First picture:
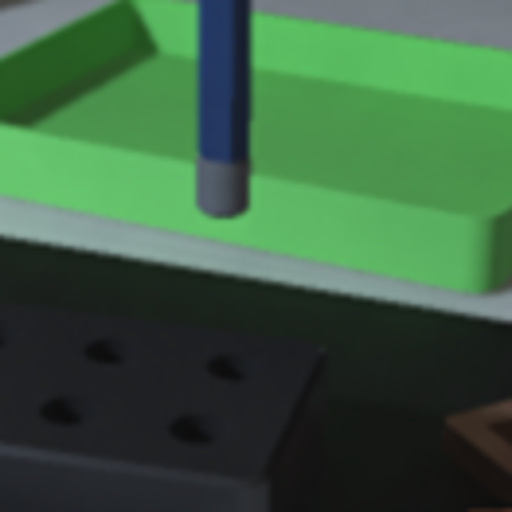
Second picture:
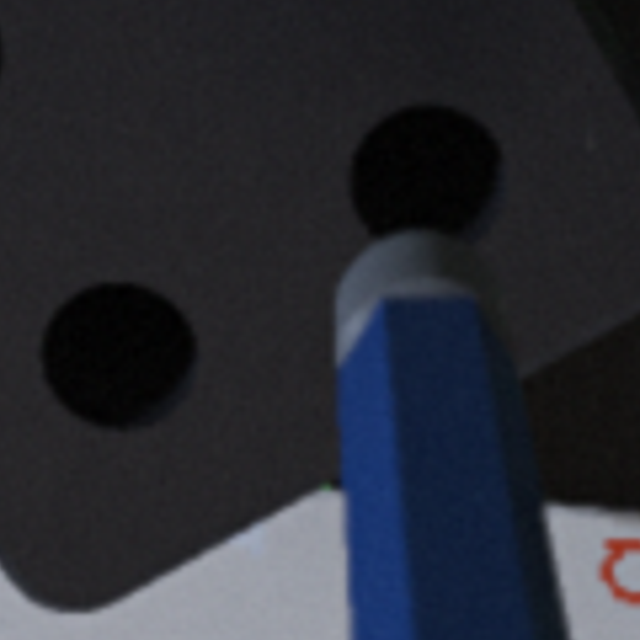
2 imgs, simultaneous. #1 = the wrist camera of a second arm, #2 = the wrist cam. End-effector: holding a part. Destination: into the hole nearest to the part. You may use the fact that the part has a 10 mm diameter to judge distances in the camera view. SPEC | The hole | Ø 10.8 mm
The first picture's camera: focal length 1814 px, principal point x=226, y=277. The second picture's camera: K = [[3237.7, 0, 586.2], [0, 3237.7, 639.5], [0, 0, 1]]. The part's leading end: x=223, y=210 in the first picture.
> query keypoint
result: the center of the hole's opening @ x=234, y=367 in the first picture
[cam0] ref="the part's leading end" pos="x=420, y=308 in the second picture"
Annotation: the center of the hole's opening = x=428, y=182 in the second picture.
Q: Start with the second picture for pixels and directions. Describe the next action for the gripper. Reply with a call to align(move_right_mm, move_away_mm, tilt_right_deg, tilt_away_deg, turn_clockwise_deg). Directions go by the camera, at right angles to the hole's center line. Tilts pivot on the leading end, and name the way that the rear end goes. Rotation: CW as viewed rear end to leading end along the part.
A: align(1.6, 1.6, 0, 0, 0)
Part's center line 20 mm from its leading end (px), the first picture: x=224, y=106
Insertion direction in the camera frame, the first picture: [-0.01, 0.91, 0.42]
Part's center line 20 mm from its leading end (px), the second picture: x=434, y=424
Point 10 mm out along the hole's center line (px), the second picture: x=434, y=223
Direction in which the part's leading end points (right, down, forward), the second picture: [-0.08, -0.40, 0.91]
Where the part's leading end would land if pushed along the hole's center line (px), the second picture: x=401, y=162
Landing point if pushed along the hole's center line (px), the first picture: x=222, y=367
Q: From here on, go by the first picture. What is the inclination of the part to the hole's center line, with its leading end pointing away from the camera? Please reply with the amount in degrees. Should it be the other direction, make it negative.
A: 0.0
